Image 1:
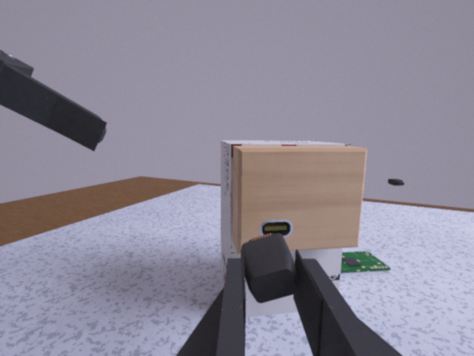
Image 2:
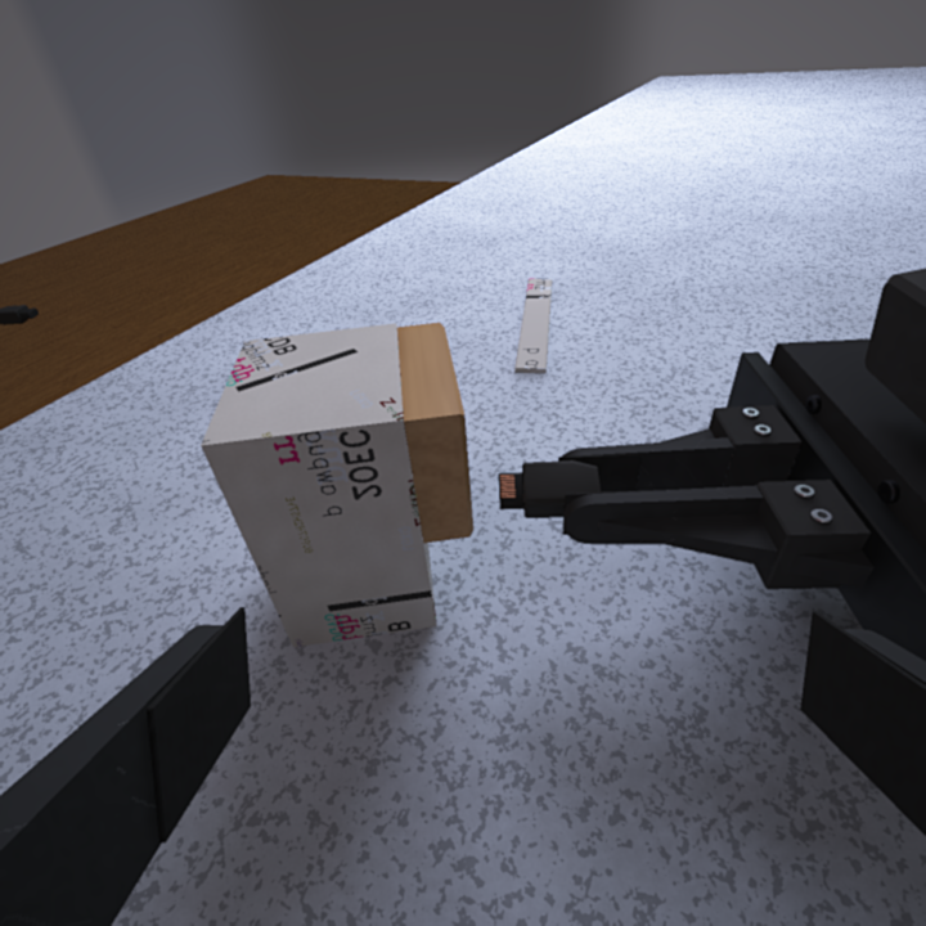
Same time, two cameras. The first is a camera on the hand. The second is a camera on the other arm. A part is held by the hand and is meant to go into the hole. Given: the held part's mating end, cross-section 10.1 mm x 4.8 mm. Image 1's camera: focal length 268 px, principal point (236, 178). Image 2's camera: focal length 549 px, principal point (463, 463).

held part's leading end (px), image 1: (262, 242)
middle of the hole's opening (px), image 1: (276, 229)
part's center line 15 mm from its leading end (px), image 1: (268, 264)
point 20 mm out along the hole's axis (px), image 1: (297, 253)
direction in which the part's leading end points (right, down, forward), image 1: [0.00, -0.17, 0.99]
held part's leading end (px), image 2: (499, 491)
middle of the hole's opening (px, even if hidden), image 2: (465, 474)
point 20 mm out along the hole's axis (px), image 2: (539, 464)
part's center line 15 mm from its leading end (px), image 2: (557, 489)
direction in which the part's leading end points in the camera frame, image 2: [-1.00, 0.03, 0.06]
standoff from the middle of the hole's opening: 7.8 mm
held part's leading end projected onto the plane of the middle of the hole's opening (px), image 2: (469, 495)
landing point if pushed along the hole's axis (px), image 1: (257, 233)
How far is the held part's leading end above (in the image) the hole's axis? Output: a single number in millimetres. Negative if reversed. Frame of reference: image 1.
-1.2
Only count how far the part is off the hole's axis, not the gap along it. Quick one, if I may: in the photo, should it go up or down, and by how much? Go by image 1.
Up, 1.2 mm
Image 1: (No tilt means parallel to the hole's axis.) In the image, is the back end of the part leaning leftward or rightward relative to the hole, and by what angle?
Leftward, 8.6°
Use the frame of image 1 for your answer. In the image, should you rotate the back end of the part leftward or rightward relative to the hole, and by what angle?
Rightward, 8.6°
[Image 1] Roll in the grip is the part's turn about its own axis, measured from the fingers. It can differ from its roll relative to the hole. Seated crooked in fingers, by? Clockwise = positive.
-17.4°
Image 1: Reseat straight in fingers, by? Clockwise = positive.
+17.4°
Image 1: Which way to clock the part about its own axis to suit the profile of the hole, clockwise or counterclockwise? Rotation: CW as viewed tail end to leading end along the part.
clockwise
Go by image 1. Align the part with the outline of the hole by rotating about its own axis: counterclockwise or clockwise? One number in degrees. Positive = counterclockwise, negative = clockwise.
-17.4
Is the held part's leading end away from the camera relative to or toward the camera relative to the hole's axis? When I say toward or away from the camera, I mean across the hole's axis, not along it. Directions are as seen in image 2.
toward
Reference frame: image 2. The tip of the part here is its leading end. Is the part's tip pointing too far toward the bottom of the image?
No
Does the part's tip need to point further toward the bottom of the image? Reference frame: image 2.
Yes
